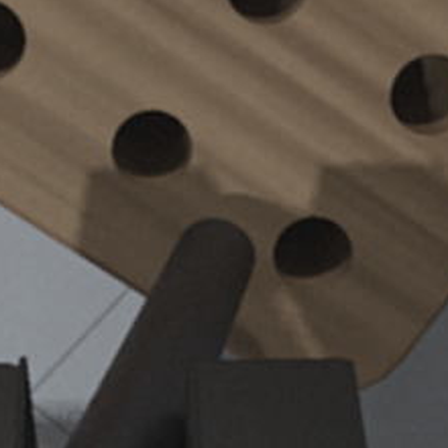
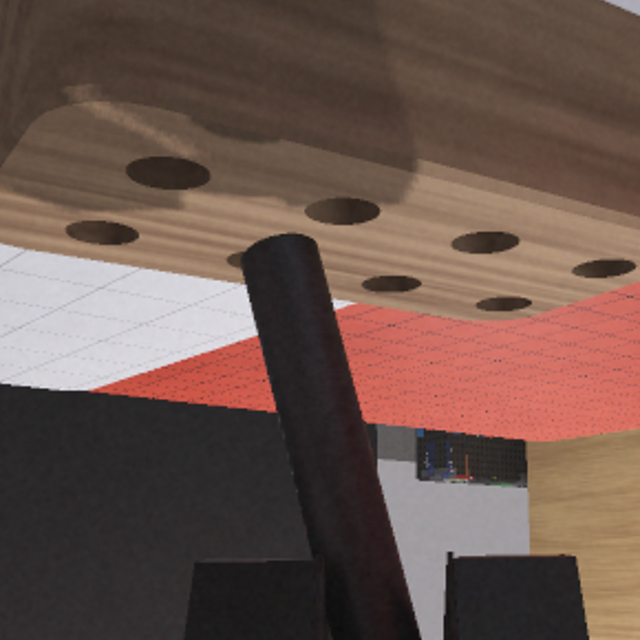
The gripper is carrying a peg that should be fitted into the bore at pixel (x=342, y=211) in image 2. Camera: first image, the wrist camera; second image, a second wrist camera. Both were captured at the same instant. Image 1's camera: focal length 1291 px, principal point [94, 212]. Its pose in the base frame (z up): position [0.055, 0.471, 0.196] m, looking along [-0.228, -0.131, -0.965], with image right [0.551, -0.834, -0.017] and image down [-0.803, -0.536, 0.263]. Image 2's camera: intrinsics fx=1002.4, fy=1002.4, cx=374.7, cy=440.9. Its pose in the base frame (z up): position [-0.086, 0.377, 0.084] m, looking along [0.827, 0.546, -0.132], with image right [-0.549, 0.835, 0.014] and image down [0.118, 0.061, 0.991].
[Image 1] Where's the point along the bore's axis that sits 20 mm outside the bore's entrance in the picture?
[156, 187]
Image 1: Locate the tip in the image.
[216, 254]
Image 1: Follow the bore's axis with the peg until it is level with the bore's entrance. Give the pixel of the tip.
[211, 233]
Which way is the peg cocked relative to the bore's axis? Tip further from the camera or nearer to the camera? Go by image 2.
Further
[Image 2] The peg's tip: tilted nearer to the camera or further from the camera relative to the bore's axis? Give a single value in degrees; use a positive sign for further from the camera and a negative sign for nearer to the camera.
6
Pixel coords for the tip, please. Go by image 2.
[277, 250]
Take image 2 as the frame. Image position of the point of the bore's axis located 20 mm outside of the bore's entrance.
[344, 352]
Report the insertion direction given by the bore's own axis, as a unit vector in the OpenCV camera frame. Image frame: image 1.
[0.02, -0.26, 0.96]
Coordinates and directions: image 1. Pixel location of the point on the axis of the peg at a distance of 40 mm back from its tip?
[146, 406]
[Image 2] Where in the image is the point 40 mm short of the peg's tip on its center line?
[355, 556]
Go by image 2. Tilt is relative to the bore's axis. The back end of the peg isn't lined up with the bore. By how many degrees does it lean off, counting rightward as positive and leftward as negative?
+13°
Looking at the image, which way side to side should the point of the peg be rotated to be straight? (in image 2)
Right
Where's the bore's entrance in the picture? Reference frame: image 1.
[152, 149]
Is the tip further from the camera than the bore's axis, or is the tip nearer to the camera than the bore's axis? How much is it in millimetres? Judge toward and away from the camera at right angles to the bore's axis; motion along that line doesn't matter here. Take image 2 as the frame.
Nearer, 10.7 mm
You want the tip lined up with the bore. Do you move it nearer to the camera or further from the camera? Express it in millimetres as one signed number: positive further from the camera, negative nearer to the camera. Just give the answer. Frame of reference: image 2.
10.7
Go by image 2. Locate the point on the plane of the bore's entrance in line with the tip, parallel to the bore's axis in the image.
[277, 181]
